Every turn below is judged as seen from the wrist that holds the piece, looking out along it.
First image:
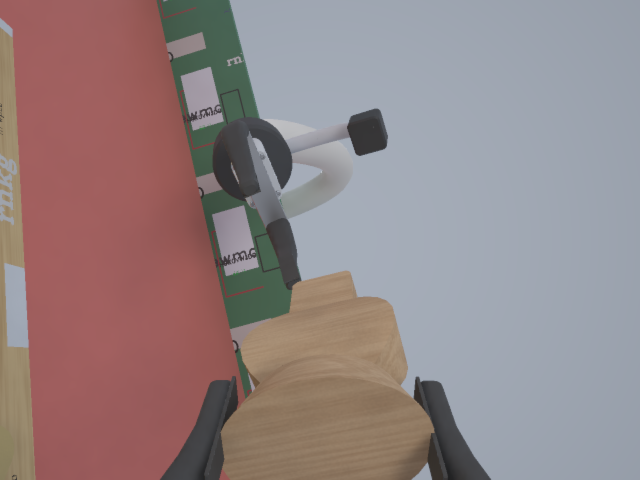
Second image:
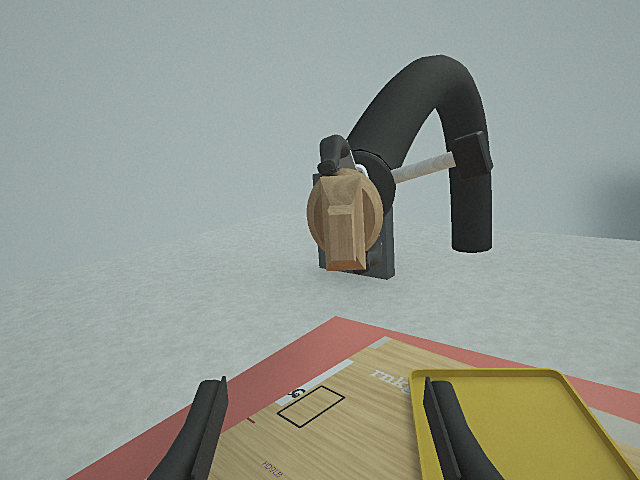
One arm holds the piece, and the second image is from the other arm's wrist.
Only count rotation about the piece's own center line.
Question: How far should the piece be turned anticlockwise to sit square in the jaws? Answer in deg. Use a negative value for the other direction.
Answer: -16

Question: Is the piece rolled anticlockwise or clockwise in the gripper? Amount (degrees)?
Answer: Anticlockwise, 16°
